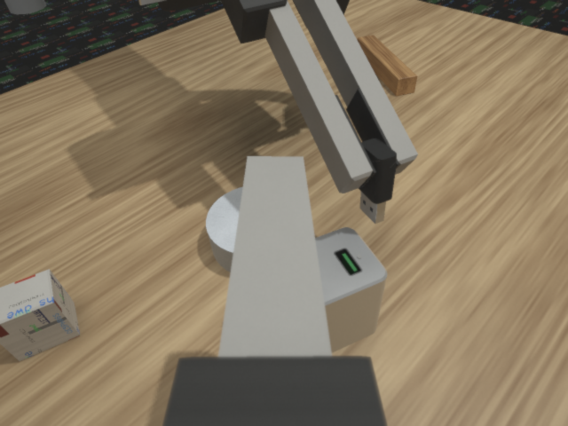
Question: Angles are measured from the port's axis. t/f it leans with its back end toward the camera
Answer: false

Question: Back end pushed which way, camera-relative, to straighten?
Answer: Toward the camera.

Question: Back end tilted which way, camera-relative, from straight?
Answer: Away from the camera.

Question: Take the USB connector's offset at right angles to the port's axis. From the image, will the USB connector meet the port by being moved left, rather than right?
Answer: Yes

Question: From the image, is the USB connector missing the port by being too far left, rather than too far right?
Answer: No

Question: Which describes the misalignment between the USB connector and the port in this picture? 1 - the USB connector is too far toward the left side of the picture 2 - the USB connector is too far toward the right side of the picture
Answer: 2

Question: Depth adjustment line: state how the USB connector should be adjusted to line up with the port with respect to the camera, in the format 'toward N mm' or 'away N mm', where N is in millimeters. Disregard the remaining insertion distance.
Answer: toward 24 mm
